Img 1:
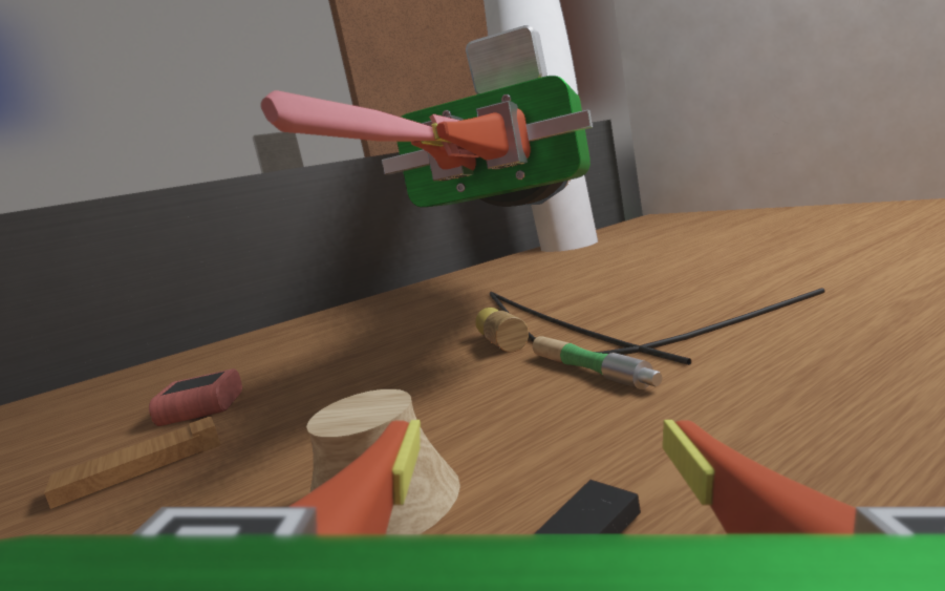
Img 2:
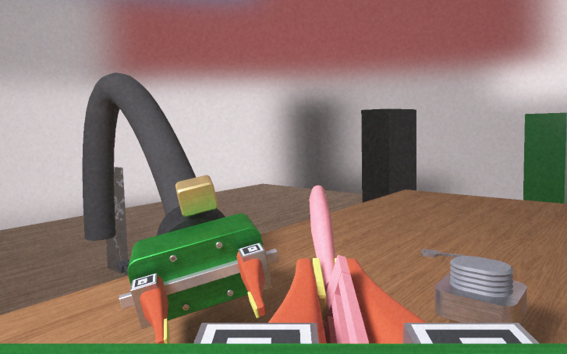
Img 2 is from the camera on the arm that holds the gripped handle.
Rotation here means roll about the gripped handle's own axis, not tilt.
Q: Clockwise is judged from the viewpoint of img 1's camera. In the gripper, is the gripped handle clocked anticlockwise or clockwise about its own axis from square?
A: Anticlockwise
